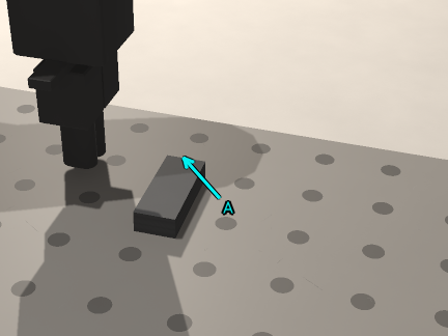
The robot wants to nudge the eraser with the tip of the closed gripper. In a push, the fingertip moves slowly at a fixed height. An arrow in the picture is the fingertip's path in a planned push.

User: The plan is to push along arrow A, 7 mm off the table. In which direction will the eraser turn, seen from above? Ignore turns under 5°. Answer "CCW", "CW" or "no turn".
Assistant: CCW
